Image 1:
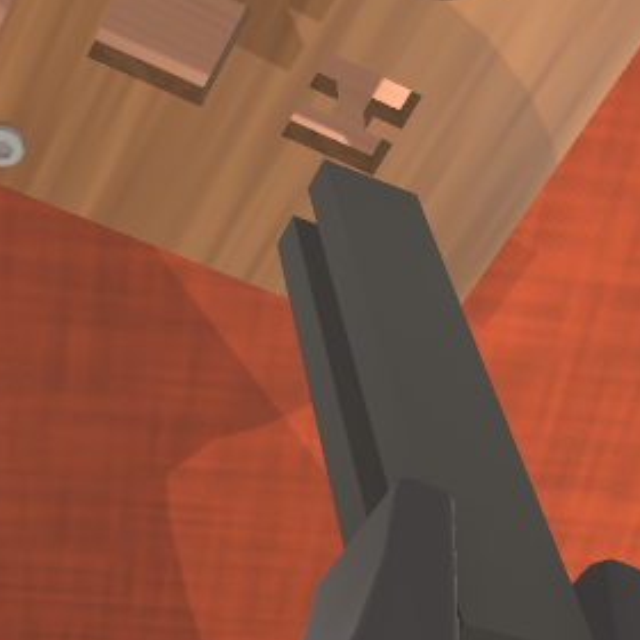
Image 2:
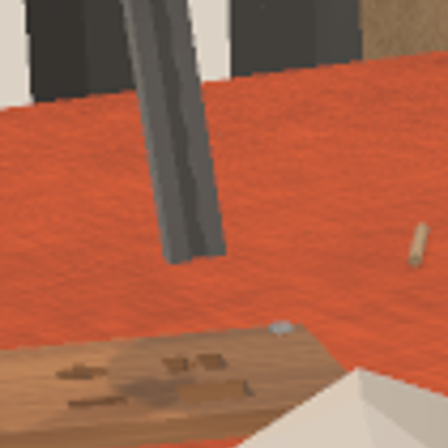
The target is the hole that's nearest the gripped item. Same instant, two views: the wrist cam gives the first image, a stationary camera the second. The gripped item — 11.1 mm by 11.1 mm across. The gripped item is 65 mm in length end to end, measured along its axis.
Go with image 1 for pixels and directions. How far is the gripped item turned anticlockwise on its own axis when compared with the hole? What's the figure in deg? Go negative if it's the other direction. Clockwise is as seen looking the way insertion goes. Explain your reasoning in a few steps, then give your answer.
Across its tip, its midline runs from (300, 201) to (392, 236)
Matched to the hole, that would run from (300, 201) to (392, 236)
So it's rolled about 0°
Answer: 0
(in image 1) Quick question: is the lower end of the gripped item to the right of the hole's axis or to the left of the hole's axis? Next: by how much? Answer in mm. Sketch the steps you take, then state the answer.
Tip at (347, 219), hole at (351, 115)
Gap along the axis ≈ 21.6 mm
Pushed straight in, it lands at (342, 120)
Its miss has a component of 8.8 px to the left
Scale that way ≈ 8.46 px/mm
Offset = 8.8 / 8.46 = 1.0 mm
Answer: Left, 1.0 mm
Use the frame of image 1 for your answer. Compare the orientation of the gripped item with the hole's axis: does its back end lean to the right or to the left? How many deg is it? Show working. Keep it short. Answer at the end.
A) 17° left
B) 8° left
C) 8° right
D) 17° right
Tip at (347, 219)
50 mm back along its center line: (447, 546)
If it were straight, that would be at (361, 571)
The difference has a component of 86.5 px to the right
At about 12.98 px/mm, that's 86.5 / 12.98 = 6.7 mm
Its back end leans asin(6.7 / 50) = 8° that way, so its tip points to the left
Answer: C
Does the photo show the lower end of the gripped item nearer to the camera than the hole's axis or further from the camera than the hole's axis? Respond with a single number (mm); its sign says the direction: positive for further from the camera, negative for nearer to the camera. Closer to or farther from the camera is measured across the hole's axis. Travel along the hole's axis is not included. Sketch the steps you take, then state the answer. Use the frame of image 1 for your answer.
Image 1: tip at (347, 219), hole at (351, 115)
Image 2: tip at (195, 257), hole at (194, 363)
Let g be the gap along the axis, d the offset away from image 1's camera, and s the offset to the right in image 1
s ≈ -1.0 mm
In image 1 it looks 10.9 mm out along the axis: 0.48 g + 0.88 d + 0.01 s = 10.9
In image 2 it looks 20.9 mm out along the axis: 0.97 g + 0.15 d + 0.19 s = 20.9
Solving: g = 21.7 mm, d = 0.6 mm
Answer: 0.6
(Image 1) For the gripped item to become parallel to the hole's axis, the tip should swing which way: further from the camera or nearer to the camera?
Nearer
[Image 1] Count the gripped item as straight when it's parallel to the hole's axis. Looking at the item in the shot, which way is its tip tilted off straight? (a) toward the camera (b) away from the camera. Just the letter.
b
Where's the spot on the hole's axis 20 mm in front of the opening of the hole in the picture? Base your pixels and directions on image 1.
(356, 206)
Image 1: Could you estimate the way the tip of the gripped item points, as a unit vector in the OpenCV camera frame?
[-0.23, -0.52, 0.83]
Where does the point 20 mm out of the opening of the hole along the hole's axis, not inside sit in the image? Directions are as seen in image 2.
(190, 265)
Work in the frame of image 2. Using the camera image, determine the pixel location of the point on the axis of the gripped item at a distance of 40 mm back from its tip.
(162, 53)
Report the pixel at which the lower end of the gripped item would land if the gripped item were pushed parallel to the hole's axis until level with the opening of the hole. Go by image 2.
(200, 363)
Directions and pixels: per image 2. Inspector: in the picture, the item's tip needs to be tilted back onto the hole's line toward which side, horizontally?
Left
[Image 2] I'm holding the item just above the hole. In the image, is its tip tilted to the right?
Yes
